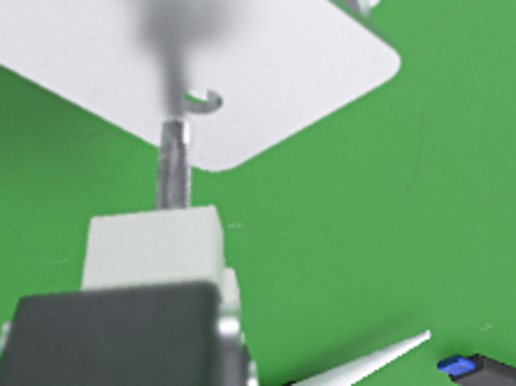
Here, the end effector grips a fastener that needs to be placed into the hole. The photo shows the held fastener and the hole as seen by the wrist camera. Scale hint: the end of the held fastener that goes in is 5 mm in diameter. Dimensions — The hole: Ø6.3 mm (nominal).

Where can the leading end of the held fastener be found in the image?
(177, 125)

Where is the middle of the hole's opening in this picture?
(202, 102)

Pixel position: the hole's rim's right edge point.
(223, 101)

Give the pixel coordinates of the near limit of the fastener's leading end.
(177, 116)

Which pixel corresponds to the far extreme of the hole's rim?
(202, 115)

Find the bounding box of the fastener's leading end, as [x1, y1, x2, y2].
[161, 116, 193, 135]

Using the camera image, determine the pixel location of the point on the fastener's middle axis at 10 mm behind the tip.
(173, 183)

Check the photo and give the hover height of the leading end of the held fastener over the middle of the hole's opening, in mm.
1.6

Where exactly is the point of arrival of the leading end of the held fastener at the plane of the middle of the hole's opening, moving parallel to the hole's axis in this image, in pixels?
(177, 117)

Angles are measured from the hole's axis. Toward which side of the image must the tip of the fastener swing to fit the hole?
Left

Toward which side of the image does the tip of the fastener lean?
Right

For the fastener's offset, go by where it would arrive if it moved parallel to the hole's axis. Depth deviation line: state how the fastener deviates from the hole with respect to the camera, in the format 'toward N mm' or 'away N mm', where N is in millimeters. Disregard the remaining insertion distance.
away 3.5 mm

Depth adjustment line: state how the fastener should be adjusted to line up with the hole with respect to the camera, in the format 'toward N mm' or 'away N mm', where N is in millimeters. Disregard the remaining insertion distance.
toward 3.5 mm
